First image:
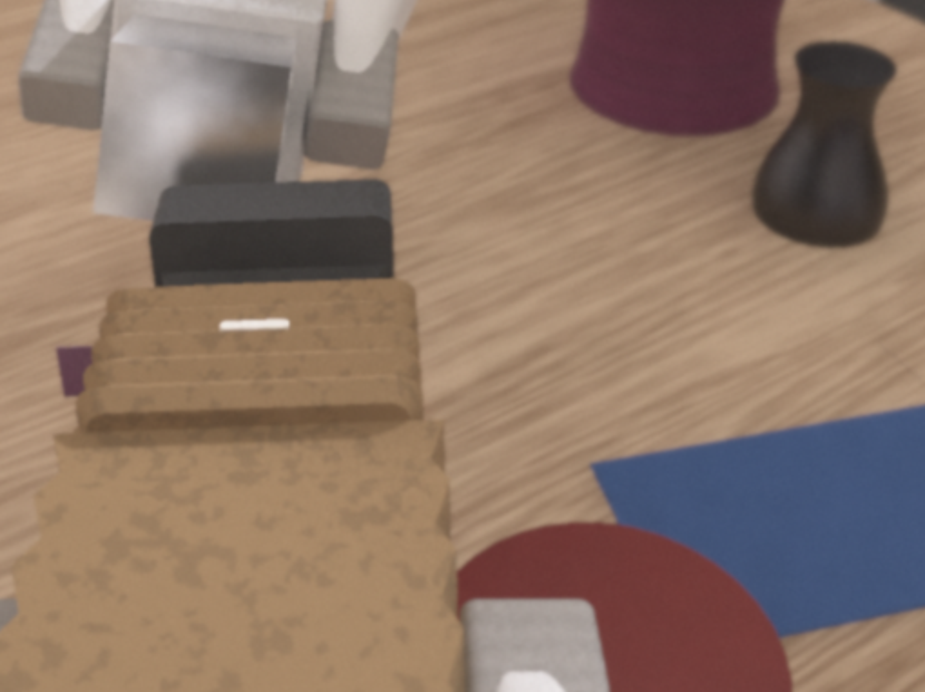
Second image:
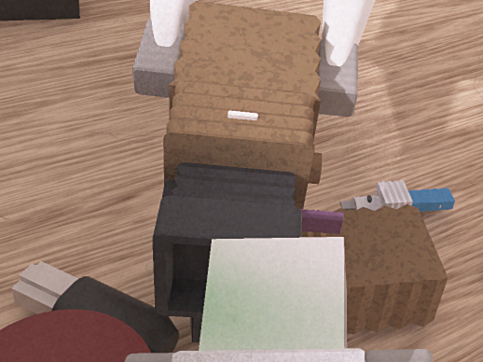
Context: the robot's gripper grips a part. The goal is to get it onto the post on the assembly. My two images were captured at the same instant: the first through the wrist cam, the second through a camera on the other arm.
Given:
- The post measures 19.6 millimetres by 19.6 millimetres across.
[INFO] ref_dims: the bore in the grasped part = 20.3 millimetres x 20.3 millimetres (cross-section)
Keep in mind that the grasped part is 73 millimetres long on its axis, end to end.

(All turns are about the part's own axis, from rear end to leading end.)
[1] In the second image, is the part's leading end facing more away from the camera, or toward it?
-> toward
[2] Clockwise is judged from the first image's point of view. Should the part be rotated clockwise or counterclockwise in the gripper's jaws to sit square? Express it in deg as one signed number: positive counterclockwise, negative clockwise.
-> -1
